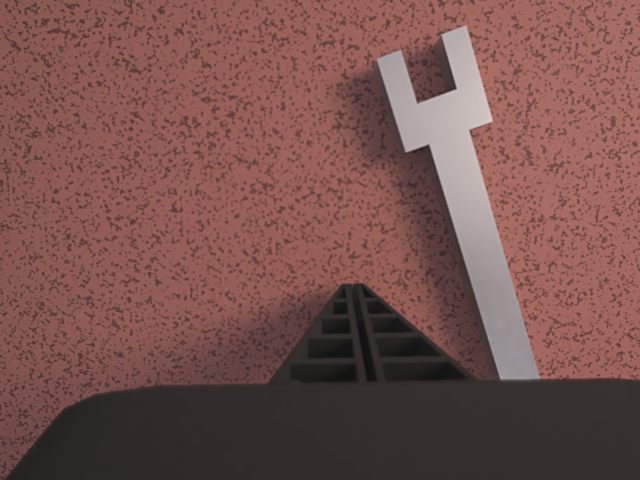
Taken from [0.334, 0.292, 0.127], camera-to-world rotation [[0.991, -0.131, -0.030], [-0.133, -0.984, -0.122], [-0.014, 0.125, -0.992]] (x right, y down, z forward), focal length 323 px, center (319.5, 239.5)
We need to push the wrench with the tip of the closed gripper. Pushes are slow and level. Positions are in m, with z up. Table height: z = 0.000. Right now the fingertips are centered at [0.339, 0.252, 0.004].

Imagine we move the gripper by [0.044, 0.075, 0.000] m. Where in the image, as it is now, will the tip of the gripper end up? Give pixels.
[447, 83]

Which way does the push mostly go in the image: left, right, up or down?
up

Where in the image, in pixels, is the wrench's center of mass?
[478, 254]

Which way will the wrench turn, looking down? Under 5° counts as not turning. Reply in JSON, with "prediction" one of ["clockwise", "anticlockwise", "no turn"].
{"prediction": "clockwise"}
